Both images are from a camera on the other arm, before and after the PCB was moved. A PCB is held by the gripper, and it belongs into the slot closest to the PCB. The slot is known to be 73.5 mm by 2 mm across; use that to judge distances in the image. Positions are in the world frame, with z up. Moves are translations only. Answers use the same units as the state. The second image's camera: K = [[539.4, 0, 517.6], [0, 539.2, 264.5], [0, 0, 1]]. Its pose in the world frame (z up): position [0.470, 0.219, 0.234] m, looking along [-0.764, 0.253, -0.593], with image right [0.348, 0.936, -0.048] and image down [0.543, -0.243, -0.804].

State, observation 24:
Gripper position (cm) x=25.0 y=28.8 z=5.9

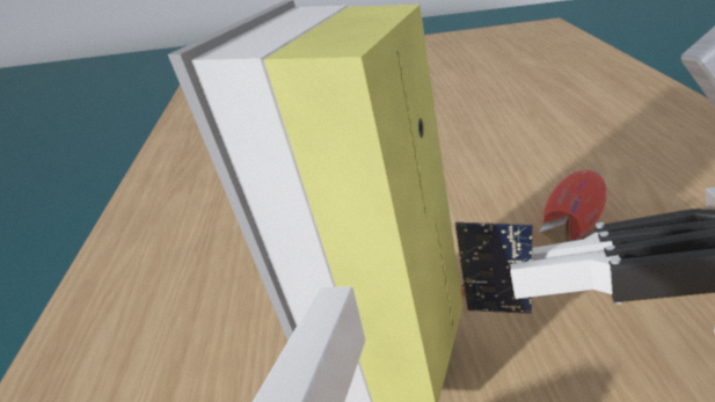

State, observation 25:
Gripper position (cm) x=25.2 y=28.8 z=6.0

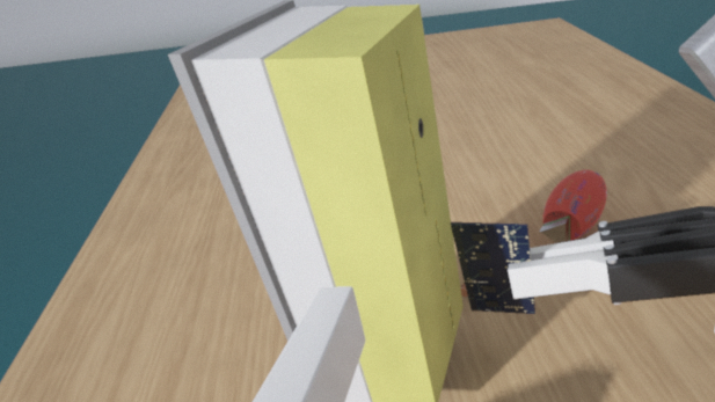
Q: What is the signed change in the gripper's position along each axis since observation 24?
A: x=0.2 y=0.0 z=0.1
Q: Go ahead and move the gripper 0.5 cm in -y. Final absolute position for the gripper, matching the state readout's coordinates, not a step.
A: x=25.2 y=28.3 z=6.0
